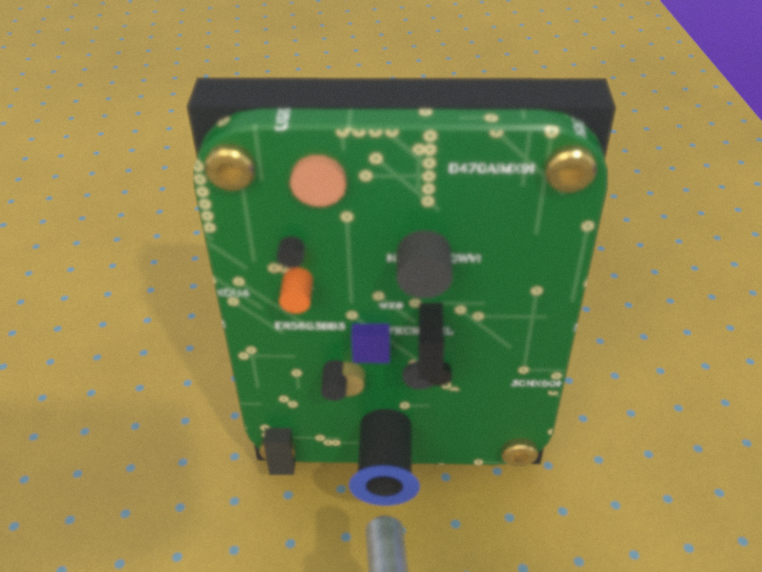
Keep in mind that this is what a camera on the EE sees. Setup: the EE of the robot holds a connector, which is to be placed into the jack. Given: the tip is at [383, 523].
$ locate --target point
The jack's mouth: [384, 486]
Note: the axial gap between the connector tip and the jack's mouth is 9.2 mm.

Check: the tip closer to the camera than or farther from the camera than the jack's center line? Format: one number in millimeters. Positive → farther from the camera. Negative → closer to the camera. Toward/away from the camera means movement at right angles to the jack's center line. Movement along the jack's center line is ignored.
-4.5
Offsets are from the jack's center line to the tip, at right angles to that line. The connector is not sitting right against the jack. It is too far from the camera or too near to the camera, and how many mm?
Too near to the camera, by 4.5 mm.
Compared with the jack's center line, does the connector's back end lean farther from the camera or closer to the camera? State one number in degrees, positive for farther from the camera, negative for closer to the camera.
-4
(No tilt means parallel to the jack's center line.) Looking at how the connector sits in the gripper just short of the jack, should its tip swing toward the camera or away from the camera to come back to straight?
Its tip should swing 4° toward the camera.
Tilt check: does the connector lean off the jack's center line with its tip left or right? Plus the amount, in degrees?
6° left
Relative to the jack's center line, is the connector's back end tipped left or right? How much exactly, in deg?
6° right
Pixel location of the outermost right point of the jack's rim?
[403, 486]
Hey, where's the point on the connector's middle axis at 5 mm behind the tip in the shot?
[386, 553]
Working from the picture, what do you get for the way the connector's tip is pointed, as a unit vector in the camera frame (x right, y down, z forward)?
[-0.08, -0.63, 0.77]
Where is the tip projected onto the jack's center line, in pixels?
[383, 539]
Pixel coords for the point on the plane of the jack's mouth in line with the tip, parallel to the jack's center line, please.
[385, 470]
